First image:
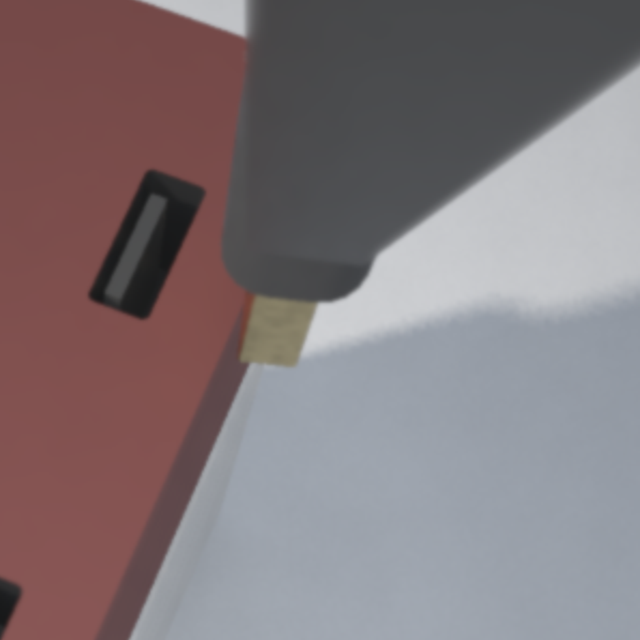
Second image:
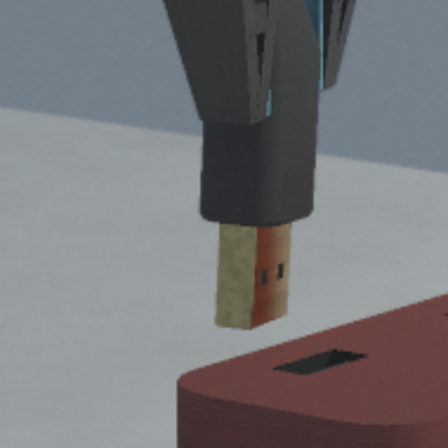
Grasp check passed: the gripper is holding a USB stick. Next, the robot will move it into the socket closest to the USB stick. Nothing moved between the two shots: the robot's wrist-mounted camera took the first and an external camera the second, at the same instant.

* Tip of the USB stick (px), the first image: [275, 291]
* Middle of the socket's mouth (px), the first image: [147, 243]
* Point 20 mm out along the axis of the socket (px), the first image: [168, 36]
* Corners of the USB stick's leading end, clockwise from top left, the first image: [255, 215], [314, 221], [296, 369], [235, 362]
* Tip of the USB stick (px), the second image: [251, 321]
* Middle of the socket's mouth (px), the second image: [321, 362]
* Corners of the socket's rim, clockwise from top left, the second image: [269, 368], [333, 348], [371, 355], [308, 376]
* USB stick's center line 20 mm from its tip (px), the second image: [260, 147]
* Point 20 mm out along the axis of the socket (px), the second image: [324, 186]
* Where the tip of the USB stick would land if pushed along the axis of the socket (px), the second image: [251, 344]
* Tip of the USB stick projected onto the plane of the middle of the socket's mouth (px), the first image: [269, 312]
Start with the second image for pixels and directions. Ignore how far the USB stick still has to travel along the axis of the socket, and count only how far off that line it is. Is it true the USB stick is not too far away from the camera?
No
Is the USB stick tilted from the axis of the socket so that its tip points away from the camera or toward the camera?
Toward
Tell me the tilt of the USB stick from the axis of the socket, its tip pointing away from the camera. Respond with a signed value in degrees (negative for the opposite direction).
-3
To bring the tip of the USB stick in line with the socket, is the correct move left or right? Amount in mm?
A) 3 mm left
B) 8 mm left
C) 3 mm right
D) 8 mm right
D
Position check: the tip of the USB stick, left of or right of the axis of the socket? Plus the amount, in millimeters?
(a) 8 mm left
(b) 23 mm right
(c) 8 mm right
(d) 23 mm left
a
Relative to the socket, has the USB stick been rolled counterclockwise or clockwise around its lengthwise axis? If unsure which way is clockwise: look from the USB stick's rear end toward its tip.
Counterclockwise
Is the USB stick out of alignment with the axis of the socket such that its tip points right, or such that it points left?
Left
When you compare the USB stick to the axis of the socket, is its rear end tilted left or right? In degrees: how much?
Right, 2°
